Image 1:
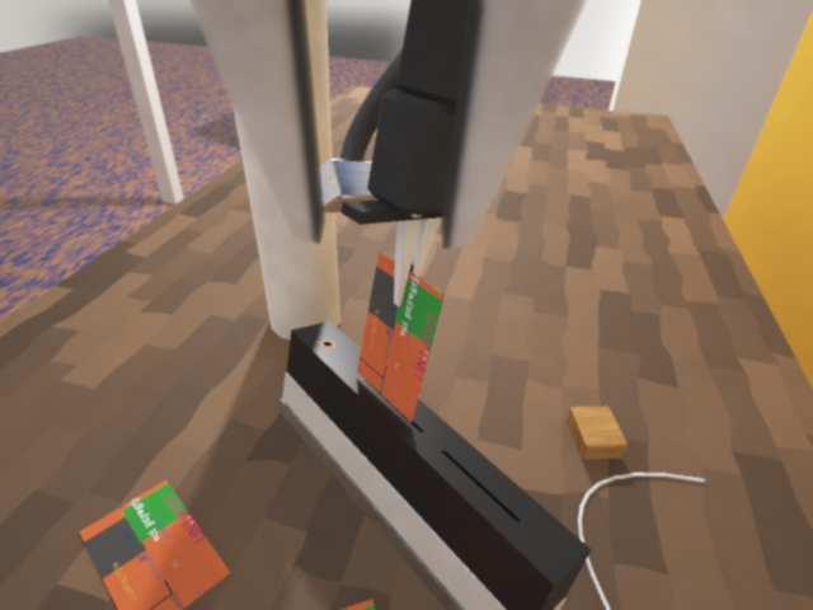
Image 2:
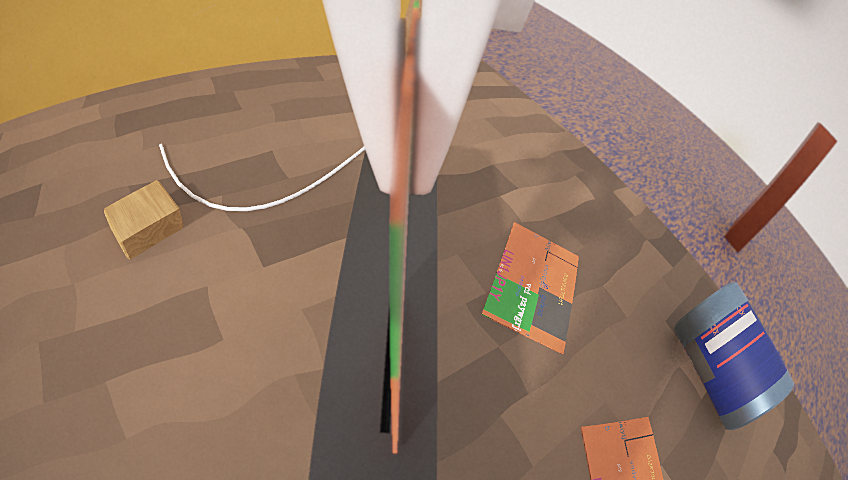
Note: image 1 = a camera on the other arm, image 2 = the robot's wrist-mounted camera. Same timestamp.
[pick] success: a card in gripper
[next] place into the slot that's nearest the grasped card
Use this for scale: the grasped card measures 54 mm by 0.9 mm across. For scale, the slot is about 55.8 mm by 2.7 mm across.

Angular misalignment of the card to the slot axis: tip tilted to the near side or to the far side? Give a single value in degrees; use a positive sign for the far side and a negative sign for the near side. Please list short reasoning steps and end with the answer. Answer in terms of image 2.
Tip at (398, 360)
50 mm back along its center line: (402, 243)
If it were straight, that would be at (399, 244)
The difference has a component of 1.1 px to the far side
At about 4.18 px/mm, that's 1.1 / 4.18 = 0.3 mm
Its back end leans asin(0.3 / 50) = 0° that way
Answer: 0
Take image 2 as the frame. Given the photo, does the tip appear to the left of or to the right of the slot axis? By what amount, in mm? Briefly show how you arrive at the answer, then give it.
Tip at (398, 360), slot at (390, 342)
Gap along the axis ≈ 2.7 mm
Pushed straight in, it lands at (398, 364)
Its miss has a component of 7.7 px right
Scale that way ≈ 3.4 px/mm
Offset = 7.7 / 3.4 = 2.3 mm
Answer: 2.3 mm right
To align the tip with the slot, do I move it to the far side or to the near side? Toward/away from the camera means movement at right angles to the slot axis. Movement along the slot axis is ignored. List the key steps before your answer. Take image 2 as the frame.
Image 2: tip at (398, 360), slot at (390, 342)
Image 1: tip at (383, 395), slot at (392, 404)
Let g be the gap along the axis, d the offset away from image 2's camera, and s the offset to the right in image 2
s ≈ 2.3 mm
In image 2 it looks -5.1 mm out along the axis: 0.45 g + 0.89 d - 0.02 s = -5.1
In image 1 it looks 3.7 mm out along the axis: 0.79 g - 0.37 d - 0.49 s = 3.7
Solving: g = 2.8 mm, d = -7.1 mm
Answer: far side
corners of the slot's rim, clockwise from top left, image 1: (364, 380), (367, 378), (424, 431), (420, 432)
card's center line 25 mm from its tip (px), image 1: (390, 363)
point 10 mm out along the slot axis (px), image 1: (395, 391)
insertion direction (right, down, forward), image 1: [-0.20, 0.87, 0.45]
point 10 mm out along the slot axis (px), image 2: (390, 326)
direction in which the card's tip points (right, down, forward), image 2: [-0.06, 0.67, 0.74]
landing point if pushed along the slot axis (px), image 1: (382, 399)
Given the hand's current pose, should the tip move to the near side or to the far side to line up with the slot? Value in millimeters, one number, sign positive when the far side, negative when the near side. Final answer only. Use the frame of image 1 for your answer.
-2.6
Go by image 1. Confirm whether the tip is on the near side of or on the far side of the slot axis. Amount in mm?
2.6 mm to the far side
